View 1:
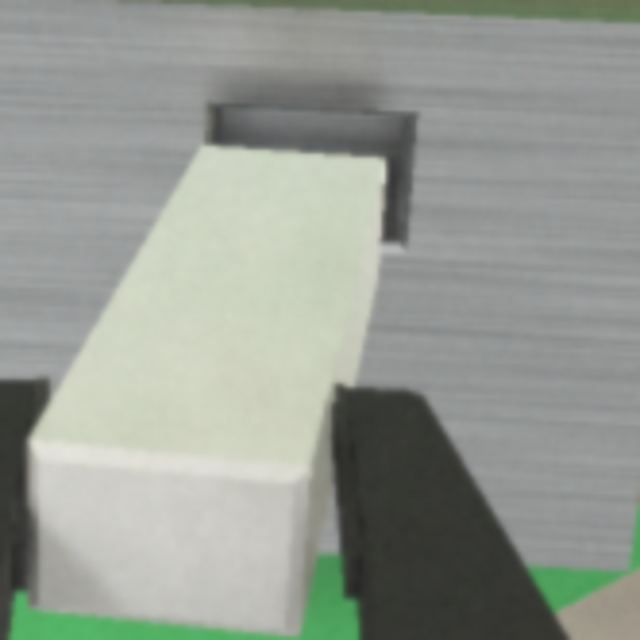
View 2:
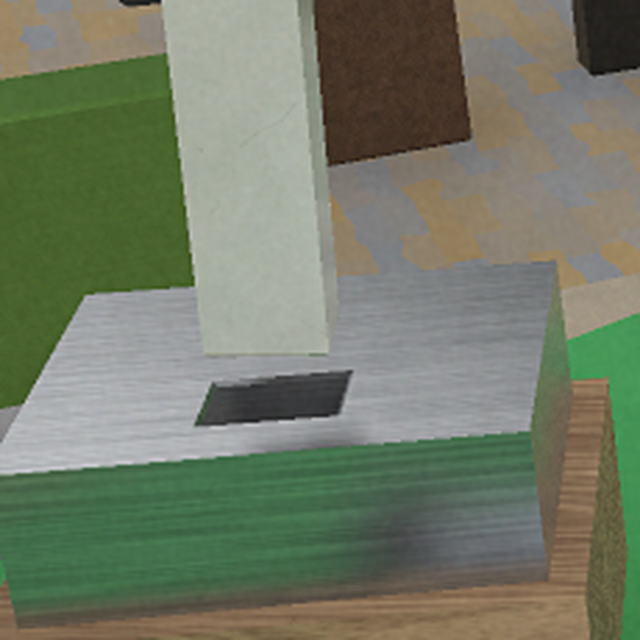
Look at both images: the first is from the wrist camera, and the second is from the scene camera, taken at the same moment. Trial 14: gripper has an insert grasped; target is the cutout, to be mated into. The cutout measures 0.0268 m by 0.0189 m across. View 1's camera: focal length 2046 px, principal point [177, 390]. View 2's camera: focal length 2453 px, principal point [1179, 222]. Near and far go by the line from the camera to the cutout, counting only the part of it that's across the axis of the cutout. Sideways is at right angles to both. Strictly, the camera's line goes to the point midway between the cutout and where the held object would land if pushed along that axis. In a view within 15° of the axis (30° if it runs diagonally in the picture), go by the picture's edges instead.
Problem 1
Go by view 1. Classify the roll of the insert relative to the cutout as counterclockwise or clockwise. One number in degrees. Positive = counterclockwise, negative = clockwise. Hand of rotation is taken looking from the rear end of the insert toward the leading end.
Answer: 0

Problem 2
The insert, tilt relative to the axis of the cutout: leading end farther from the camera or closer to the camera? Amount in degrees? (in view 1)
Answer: farther, 5°

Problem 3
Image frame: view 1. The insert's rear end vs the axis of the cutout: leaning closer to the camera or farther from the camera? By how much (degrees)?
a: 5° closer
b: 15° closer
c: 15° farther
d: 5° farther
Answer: a

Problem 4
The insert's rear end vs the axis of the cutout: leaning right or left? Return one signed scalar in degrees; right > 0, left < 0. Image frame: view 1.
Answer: -5

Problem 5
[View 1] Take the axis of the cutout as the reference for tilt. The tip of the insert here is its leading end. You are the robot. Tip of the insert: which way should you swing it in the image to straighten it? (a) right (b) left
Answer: b

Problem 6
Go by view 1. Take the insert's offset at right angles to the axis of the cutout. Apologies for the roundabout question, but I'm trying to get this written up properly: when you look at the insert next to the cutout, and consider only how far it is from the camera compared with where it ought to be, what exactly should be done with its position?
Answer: Move it farther from the camera

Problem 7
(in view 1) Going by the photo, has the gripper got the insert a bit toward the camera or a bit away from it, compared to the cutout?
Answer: A bit toward the camera, 1.0 mm.

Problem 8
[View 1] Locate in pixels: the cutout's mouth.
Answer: [307, 178]

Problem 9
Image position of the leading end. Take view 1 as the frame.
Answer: [291, 209]

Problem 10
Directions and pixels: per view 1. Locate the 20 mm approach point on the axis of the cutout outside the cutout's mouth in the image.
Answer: [304, 234]

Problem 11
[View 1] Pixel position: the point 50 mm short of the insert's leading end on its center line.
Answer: [242, 335]

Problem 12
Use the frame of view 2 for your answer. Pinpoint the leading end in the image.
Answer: [273, 338]

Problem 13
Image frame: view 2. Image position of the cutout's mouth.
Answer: [275, 398]

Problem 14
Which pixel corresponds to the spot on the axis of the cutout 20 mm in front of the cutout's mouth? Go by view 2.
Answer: [260, 311]

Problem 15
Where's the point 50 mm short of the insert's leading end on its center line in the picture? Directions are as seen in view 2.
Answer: [250, 119]

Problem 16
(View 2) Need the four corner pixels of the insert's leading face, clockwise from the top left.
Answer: [223, 321], [333, 320], [324, 355], [211, 357]

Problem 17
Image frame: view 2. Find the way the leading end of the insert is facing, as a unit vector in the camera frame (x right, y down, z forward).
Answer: [-0.09, 0.88, 0.47]

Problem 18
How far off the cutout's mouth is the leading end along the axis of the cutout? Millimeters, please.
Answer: 14.1 mm

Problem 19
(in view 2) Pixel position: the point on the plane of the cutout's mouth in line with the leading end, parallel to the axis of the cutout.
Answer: [284, 399]

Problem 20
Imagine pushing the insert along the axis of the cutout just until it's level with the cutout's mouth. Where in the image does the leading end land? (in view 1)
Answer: [294, 171]

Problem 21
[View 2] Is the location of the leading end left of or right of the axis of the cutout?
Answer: right

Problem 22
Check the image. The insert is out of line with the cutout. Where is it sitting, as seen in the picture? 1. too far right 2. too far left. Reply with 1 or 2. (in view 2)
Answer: 1
